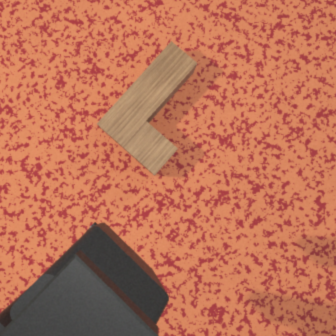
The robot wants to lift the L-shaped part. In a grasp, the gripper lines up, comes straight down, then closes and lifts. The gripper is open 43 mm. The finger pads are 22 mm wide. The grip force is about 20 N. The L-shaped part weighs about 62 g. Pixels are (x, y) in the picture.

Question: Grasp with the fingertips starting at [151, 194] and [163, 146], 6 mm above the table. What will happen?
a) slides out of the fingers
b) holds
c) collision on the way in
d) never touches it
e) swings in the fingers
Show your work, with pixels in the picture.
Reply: Way in: a finger hits the L-shaped part at [154, 130].
Answer: c
